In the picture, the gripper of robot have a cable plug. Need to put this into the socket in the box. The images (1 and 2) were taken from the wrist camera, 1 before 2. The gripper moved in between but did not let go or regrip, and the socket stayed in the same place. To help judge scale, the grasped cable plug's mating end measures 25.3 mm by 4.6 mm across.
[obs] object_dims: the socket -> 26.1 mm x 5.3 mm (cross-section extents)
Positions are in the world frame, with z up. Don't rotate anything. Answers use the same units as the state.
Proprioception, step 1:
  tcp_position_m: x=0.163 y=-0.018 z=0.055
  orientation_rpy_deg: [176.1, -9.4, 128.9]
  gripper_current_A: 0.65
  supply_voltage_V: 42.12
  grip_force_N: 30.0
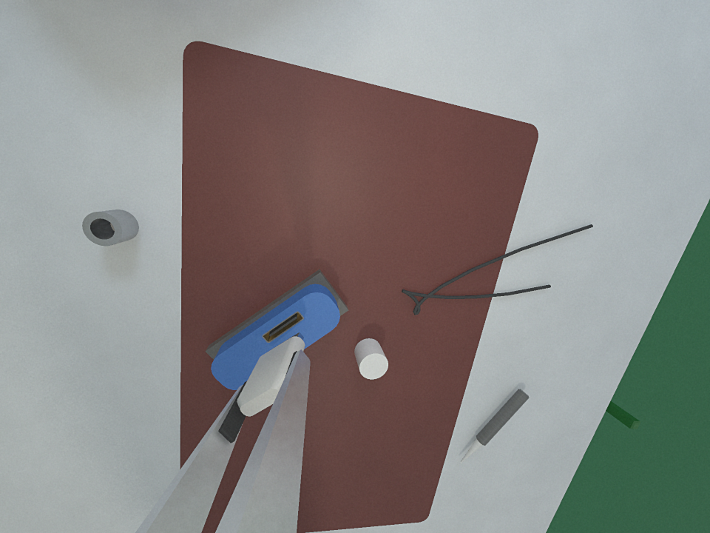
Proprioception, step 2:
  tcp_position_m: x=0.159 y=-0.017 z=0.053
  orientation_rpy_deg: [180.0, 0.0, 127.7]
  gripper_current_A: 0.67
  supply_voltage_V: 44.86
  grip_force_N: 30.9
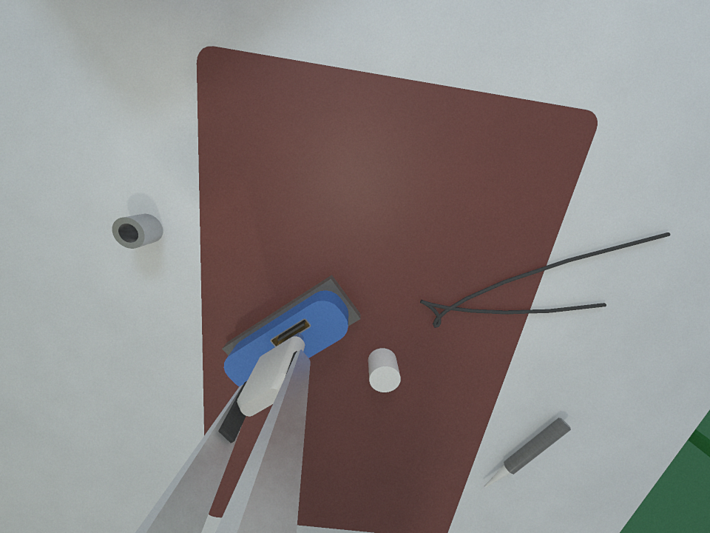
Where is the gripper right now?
x=0.159 y=-0.017 z=0.053

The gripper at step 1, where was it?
x=0.163 y=-0.018 z=0.055

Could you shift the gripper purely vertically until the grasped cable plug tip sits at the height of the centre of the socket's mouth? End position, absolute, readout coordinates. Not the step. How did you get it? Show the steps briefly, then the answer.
Now at x=0.159 y=-0.017 z=0.053
Move by x=0.000 y=0.000 z=-0.006
x: 0.159 + 0.000 = 0.159
y: -0.017 + 0.000 = -0.017
z: 0.053 - 0.006 = 0.047
Answer: x=0.159 y=-0.017 z=0.047

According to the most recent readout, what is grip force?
30.9 N
